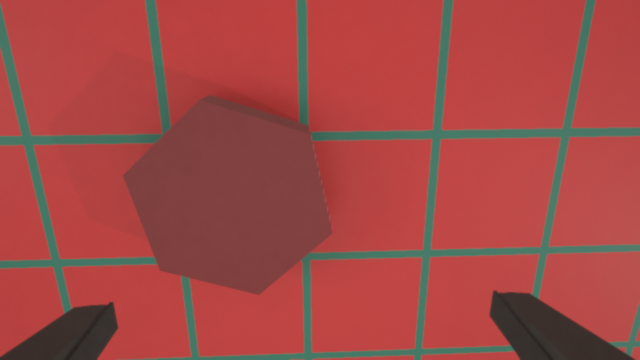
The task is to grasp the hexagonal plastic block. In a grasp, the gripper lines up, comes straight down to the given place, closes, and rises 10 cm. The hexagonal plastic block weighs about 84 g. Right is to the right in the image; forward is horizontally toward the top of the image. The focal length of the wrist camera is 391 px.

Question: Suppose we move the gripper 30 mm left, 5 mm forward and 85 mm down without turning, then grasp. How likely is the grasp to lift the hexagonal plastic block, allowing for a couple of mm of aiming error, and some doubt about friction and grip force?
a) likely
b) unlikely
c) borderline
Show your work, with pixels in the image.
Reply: Open fingertips: [132, 183] and [337, 179]
Their height above the table: 4 mm
Way in: clear.
The fingers overlap it by 15 mm from their tips.
Width at the pads: 77 mm
Once gripped, the pads press on it about 10° from head-on.
Weight: about 84 g
Center of mass: [235, 197], 6 mm horizontally from the middle of where it's gripped
The pads can hold that.
Answer: a
